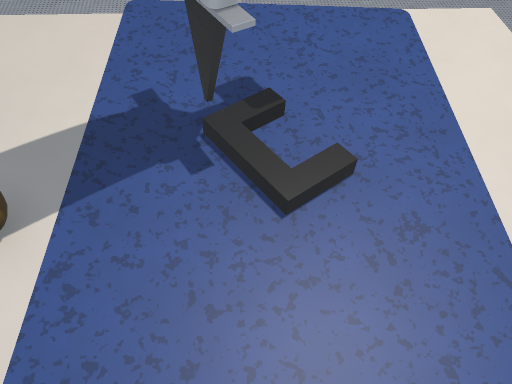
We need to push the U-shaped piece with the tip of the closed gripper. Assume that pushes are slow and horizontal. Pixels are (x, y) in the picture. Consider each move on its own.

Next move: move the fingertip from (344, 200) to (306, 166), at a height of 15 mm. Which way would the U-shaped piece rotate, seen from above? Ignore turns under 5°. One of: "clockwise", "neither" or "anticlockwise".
neither

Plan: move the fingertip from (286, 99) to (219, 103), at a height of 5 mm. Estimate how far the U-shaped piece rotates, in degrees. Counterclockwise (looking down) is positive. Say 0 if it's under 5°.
27

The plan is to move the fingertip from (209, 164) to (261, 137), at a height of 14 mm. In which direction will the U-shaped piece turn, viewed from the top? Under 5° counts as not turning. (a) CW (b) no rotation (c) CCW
a

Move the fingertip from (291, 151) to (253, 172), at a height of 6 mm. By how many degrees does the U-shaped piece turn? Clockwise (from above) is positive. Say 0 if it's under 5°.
10

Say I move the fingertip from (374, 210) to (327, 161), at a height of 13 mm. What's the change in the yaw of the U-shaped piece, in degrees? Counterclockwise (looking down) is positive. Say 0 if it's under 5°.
7

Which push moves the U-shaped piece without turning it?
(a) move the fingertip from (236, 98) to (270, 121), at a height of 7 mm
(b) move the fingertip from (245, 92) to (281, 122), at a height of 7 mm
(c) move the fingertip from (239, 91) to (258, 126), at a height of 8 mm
(c)
